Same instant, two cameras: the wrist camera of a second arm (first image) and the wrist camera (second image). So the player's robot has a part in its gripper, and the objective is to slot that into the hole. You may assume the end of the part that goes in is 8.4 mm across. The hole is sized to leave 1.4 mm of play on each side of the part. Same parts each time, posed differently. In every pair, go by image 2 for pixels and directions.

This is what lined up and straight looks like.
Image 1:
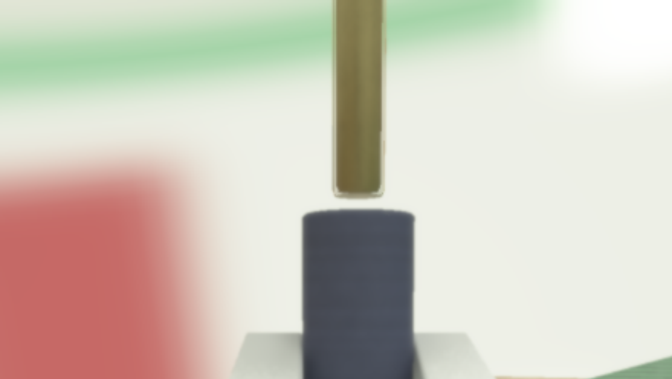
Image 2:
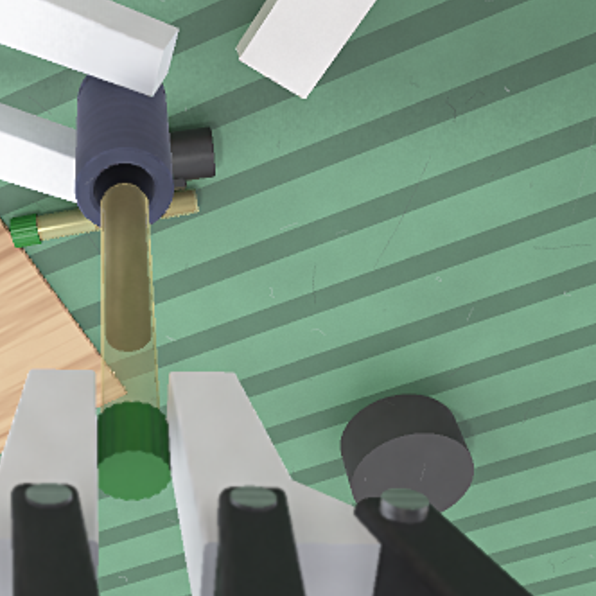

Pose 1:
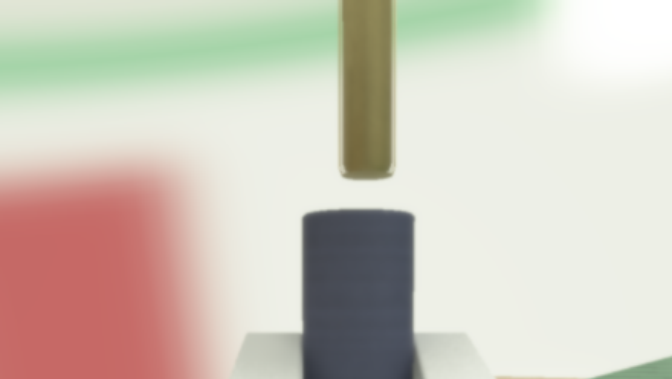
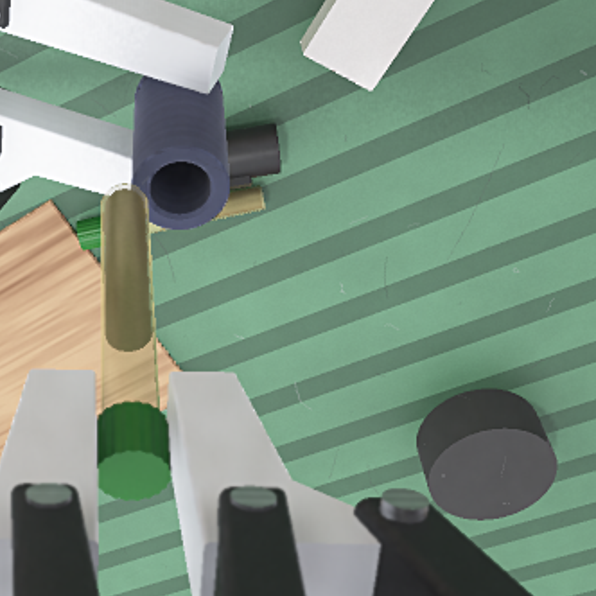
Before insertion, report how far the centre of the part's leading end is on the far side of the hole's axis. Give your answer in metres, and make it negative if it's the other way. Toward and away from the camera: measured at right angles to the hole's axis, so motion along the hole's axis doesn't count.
-0.0008

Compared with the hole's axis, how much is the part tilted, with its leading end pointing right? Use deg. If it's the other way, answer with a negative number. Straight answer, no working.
-2

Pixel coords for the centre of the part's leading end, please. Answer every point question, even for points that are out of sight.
(124, 201)

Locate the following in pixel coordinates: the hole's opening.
(180, 190)

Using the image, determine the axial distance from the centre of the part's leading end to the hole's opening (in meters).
0.0046 m
